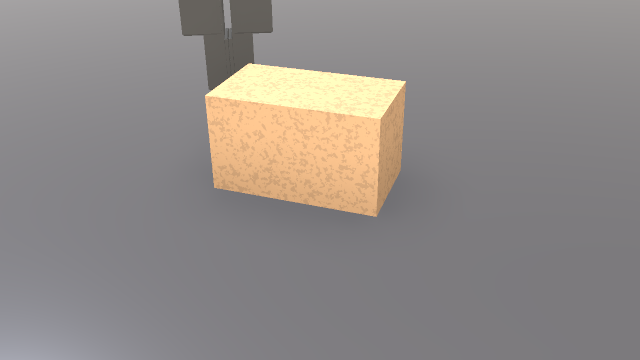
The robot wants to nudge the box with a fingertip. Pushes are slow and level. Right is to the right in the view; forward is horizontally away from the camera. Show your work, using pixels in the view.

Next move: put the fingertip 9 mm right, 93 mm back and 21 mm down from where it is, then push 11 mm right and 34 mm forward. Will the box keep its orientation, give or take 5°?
Center of mass: (308, 135)
Path: (231, 197) to (260, 163)
Looking along the push, its line passes 23 mm left of the center of mass.
Pushing on the left turns it clockwise.
Answer: No
